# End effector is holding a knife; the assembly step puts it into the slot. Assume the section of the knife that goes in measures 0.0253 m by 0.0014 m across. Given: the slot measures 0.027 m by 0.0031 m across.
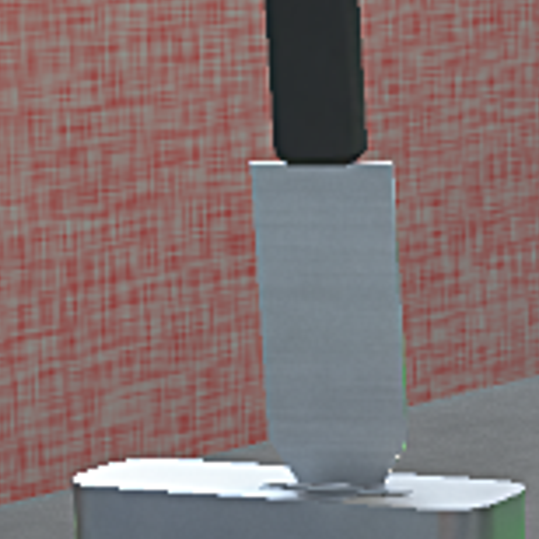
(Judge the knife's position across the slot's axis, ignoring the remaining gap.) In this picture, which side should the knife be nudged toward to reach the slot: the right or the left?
It should be nudged toward the left.
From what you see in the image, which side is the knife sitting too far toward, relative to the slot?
The right
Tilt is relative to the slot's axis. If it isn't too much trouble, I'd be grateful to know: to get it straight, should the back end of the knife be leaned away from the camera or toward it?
Away
